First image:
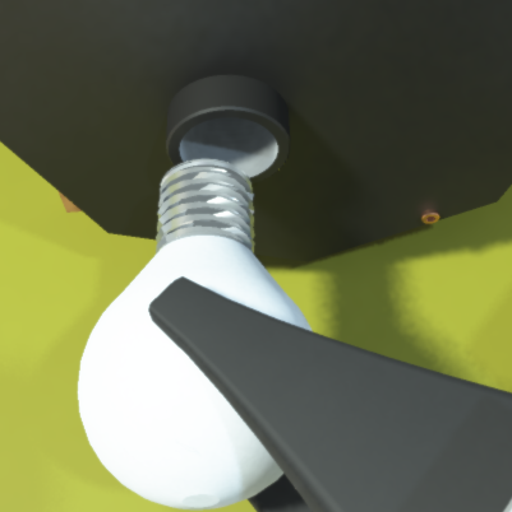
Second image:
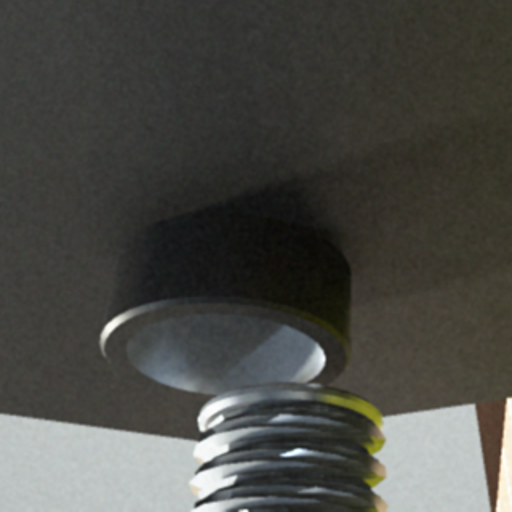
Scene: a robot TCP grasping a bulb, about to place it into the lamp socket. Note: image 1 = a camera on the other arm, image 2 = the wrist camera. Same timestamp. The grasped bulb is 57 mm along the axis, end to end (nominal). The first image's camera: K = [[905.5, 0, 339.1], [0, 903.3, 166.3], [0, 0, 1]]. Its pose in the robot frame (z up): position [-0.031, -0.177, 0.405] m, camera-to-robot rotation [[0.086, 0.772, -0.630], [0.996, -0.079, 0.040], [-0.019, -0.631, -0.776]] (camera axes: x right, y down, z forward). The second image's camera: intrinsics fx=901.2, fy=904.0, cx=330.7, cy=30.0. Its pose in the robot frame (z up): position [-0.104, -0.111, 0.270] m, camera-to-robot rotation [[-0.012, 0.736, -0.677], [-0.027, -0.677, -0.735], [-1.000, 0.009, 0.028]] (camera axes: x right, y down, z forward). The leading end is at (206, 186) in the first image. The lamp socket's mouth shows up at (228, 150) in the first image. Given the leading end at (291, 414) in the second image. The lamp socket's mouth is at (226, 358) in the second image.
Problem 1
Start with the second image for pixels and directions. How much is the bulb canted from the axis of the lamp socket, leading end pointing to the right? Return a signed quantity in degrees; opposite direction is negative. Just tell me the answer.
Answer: 0

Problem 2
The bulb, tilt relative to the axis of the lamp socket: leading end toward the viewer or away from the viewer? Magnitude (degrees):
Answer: 0°

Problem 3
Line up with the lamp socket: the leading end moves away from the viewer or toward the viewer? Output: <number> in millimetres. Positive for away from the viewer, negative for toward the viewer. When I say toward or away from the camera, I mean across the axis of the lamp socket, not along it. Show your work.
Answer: The second image: leading end at (291, 414), lamp socket at (226, 358)
The first image: leading end at (206, 186), lamp socket at (228, 150)
Let g be the gap along the axis, d the offset away from the second image's camera, and s the offset to the right in the second image
s ≈ 6.2 mm
In the second image it looks 4.4 mm out along the axis: 0.92 g + 0.38 d - 0.01 s = 4.4
In the first image it looks -4.1 mm across the axis (right is positive): -1.0 d - 0.01 s = -4.1
Solving: g = 3.2 mm, d = 4.0 mm
Final answer: -4.0
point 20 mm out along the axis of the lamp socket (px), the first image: (230, 242)
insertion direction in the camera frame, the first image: [-0.09, -0.77, 0.63]
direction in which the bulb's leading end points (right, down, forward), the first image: [-0.08, -0.77, 0.63]
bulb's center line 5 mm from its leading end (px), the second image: (289, 474)
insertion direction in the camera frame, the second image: [0.01, -0.74, 0.68]
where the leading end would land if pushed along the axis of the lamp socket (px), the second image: (293, 379)
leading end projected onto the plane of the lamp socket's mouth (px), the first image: (206, 172)

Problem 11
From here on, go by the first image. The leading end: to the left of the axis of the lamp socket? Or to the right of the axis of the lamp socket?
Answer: left

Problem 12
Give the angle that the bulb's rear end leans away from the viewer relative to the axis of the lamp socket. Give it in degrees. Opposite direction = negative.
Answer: 0
